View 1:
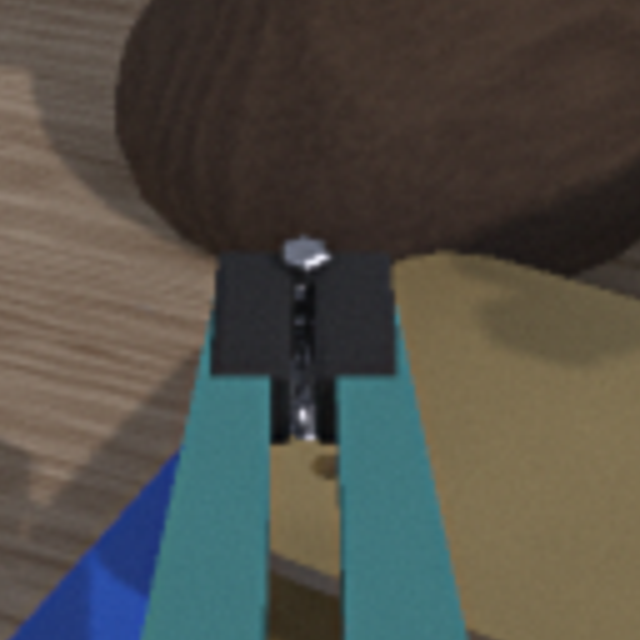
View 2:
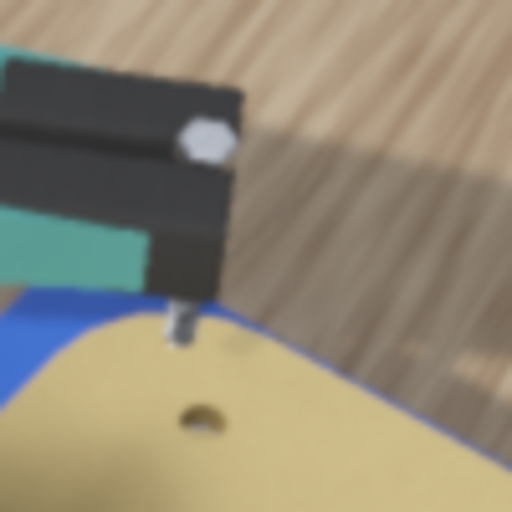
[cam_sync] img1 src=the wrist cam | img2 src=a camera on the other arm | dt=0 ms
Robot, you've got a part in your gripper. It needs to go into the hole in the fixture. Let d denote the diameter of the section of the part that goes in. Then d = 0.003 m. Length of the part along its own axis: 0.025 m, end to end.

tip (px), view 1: [304, 433]
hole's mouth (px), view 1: [329, 466]
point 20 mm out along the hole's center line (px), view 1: [331, 328]
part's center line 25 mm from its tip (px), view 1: [304, 250]
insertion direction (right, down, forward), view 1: [0.00, 0.88, 0.47]
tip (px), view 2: [180, 337]
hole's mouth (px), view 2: [203, 422]
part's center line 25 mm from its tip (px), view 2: [208, 139]
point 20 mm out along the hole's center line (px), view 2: [226, 271]
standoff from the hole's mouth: 7.7 mm
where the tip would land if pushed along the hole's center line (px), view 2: [172, 393]
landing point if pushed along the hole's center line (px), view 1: [304, 484]
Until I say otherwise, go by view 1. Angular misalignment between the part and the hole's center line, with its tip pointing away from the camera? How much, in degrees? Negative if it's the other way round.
0
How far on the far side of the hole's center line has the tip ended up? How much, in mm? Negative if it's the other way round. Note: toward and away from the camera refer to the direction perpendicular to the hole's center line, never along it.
-3.2
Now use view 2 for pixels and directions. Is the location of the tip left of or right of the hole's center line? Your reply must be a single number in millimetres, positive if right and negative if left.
-3.2
